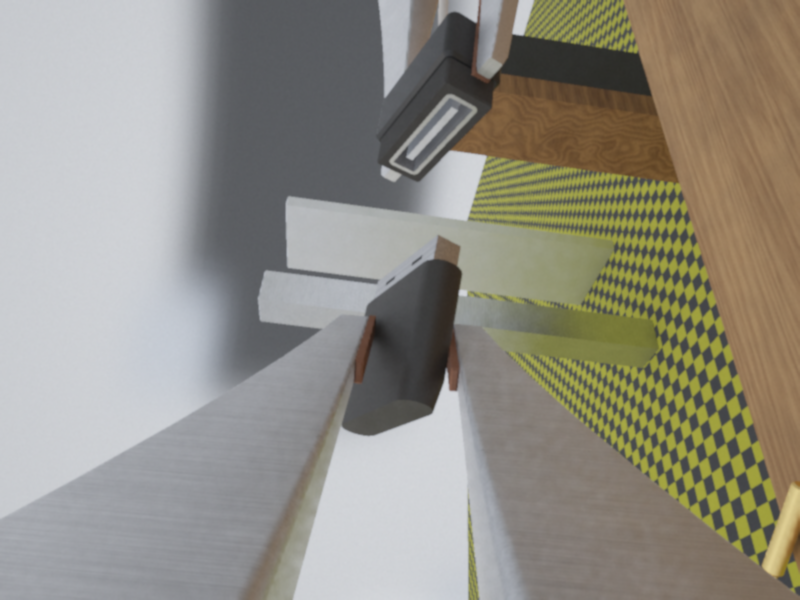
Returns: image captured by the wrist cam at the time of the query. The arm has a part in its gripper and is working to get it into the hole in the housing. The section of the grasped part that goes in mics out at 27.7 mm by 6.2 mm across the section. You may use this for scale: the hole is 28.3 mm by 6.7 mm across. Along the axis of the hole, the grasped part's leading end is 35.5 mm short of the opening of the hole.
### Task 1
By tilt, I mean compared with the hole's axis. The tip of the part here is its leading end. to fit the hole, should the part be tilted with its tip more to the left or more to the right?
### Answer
left
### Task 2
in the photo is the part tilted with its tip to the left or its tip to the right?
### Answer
right
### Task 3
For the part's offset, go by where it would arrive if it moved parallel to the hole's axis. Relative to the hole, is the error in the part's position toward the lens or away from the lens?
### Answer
Away from the lens
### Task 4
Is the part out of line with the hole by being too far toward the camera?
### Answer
No
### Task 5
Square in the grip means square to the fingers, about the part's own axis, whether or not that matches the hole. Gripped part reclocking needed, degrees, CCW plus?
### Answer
+29°
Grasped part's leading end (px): (416, 264)
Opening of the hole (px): (430, 137)
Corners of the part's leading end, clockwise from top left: (378, 280), (438, 233), (461, 245), (398, 290)
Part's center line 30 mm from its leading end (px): (392, 380)
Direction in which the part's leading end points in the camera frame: [0.19, -0.85, 0.49]
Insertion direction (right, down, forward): [0.12, -0.87, 0.48]
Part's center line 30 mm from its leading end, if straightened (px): (401, 382)
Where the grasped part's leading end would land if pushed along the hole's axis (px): (431, 151)
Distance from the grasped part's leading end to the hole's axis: 5.2 mm
